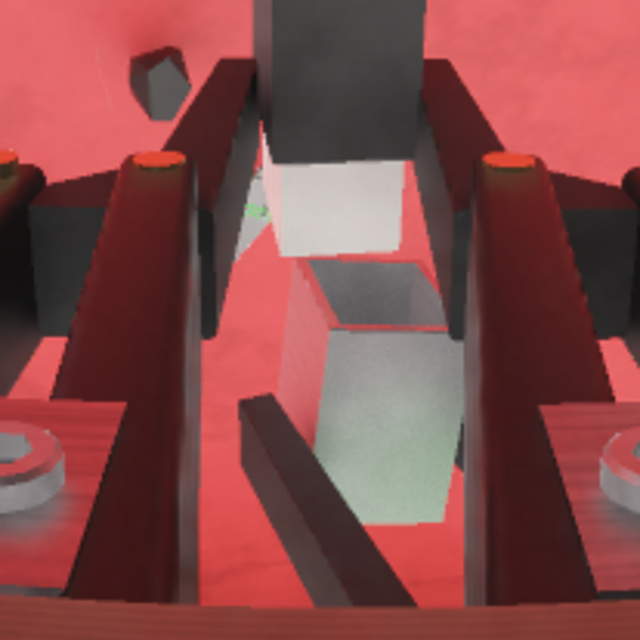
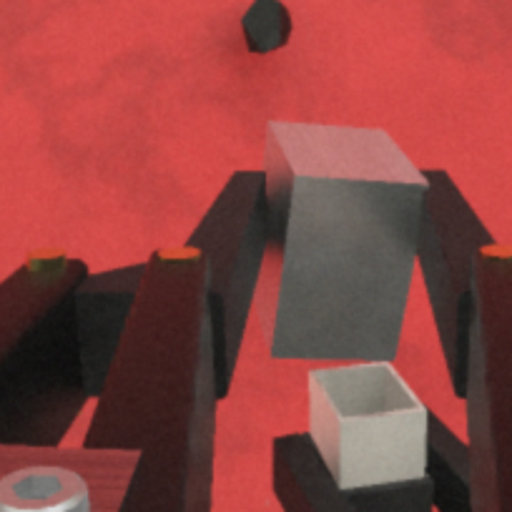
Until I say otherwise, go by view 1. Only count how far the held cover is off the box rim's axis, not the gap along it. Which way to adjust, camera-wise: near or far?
Near.

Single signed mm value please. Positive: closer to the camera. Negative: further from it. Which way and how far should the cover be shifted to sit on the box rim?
2.9

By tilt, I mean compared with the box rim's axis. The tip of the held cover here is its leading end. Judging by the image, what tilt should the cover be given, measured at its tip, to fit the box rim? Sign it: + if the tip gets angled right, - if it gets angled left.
-5°

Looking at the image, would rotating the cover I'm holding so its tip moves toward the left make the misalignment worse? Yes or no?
No

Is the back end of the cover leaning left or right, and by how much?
Left, 5°

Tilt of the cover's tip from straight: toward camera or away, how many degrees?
Away, 10°

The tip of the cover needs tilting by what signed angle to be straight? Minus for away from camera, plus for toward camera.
+10°

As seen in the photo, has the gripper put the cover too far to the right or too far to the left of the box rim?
It has put it too far to the right.
